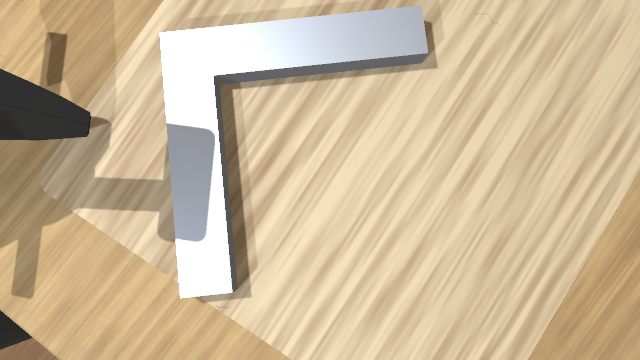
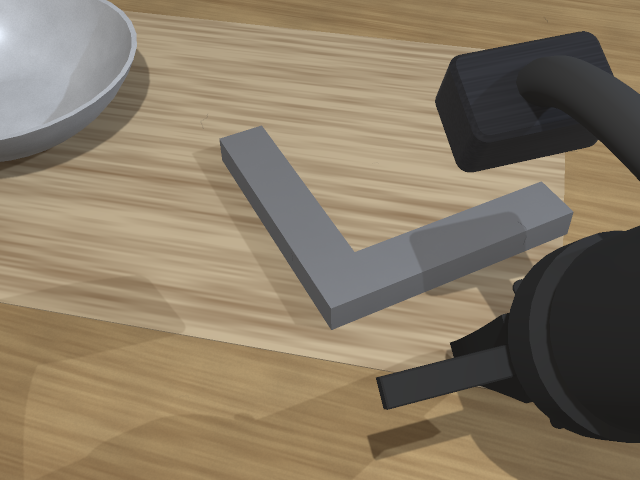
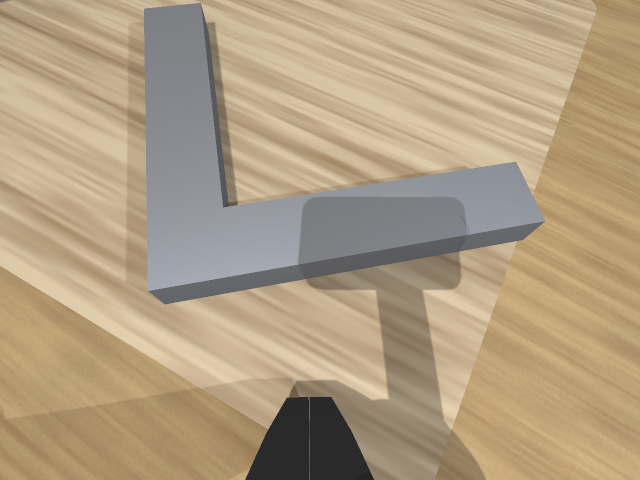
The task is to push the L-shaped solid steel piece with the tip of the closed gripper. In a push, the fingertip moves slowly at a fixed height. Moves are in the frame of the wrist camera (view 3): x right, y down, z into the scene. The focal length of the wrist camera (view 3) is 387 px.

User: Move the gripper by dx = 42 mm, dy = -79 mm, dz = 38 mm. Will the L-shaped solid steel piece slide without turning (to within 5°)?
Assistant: No

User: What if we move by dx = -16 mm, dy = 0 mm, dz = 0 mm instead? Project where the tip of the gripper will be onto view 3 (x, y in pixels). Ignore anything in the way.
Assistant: [253, 417]

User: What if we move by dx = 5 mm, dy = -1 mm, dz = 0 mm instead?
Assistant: [327, 415]

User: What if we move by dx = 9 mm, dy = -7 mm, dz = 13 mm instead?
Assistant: [338, 376]

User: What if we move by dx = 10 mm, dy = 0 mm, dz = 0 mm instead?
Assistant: [342, 417]

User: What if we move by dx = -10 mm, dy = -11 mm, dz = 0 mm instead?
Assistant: [274, 378]
